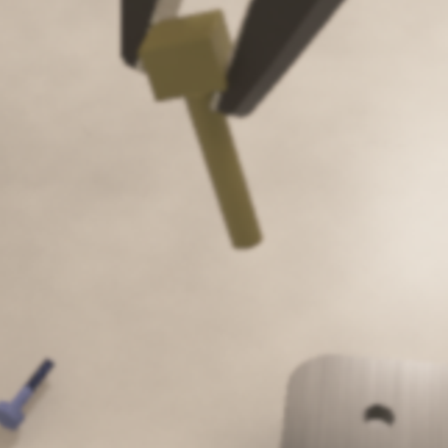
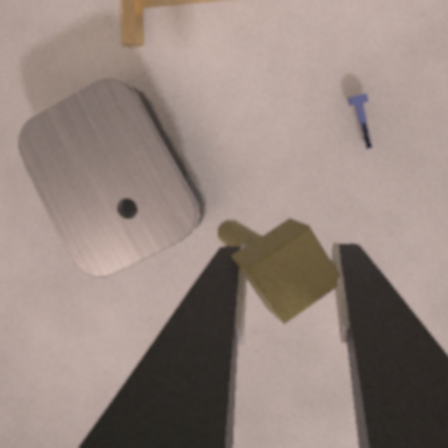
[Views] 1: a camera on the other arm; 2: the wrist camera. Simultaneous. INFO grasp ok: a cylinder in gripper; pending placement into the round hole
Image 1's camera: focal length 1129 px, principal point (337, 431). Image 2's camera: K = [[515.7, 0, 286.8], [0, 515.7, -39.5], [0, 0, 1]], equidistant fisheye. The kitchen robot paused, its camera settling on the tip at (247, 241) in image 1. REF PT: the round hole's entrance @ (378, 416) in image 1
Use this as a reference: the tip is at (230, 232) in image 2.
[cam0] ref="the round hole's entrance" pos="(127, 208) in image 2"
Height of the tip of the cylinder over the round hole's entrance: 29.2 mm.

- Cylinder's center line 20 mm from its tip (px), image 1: (219, 151)
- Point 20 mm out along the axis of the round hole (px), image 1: (387, 355)
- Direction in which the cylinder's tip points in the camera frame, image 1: [0.21, 0.74, 0.63]
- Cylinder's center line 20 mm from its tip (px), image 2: (254, 248)
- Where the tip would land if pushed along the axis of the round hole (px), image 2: (239, 217)
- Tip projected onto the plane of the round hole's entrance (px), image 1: (248, 338)
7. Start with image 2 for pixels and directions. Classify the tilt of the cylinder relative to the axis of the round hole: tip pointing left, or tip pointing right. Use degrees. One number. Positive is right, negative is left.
-20.3
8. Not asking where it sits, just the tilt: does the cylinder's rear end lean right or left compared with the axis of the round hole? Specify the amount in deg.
Right, 20.3 degrees
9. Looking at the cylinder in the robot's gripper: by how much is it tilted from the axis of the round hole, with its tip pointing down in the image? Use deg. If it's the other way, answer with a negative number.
-1.2
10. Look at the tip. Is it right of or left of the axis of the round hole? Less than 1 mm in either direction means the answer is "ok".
Right
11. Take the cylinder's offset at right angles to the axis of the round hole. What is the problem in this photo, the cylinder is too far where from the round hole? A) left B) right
B
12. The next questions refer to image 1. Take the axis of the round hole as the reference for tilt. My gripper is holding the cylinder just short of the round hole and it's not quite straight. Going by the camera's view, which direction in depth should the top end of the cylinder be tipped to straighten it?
Toward the camera
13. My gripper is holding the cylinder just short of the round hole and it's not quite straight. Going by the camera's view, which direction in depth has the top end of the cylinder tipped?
Away from the camera
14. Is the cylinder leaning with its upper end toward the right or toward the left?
Its upper end is leaning toward the left.
